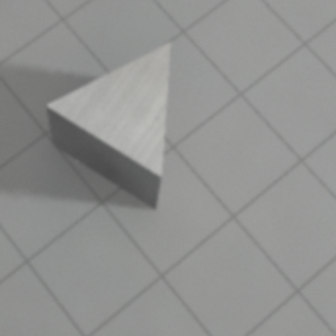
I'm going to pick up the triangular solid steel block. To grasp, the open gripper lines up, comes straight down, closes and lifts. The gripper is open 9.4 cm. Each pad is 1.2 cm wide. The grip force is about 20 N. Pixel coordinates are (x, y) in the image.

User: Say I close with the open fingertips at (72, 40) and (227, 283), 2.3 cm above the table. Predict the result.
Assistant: It's held firmly, and lifts cleanly.
